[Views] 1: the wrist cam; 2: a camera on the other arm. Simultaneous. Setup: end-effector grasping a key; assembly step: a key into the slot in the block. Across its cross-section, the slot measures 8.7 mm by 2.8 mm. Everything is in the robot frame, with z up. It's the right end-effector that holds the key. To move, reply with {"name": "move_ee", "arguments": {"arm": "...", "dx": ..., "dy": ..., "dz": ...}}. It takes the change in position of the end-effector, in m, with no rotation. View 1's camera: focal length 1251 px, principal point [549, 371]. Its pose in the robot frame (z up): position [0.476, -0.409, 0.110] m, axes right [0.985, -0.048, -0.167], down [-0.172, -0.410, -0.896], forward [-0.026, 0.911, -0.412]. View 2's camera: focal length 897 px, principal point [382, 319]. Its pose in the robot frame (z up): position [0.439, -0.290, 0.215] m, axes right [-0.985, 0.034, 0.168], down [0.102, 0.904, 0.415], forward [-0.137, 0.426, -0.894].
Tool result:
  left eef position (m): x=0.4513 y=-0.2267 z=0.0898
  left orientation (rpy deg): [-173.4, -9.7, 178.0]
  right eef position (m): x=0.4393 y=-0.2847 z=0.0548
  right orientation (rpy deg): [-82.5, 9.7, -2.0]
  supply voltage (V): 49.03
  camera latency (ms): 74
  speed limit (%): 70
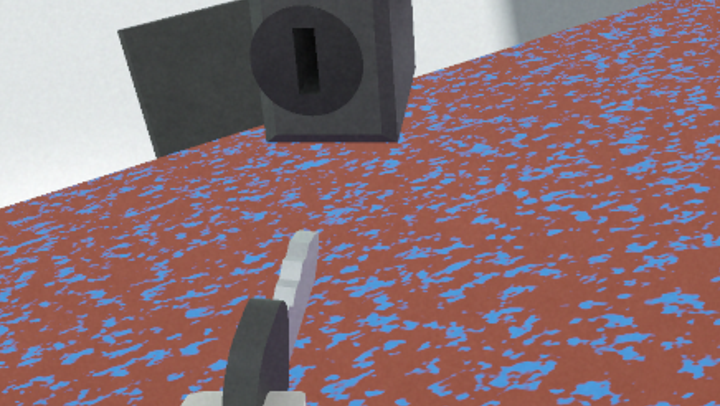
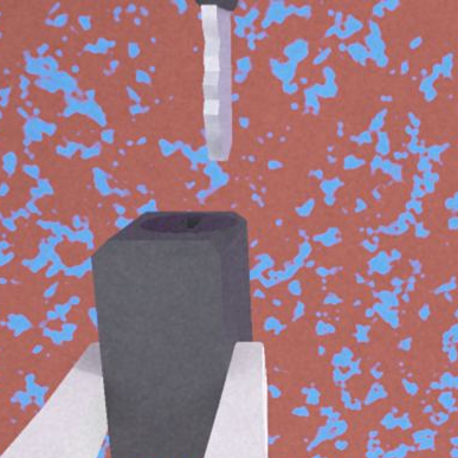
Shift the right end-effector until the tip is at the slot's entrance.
{"name": "move_ee", "arguments": {"arm": "right", "dx": 0.0048, "dy": 0.0034, "dz": 0.0220}}
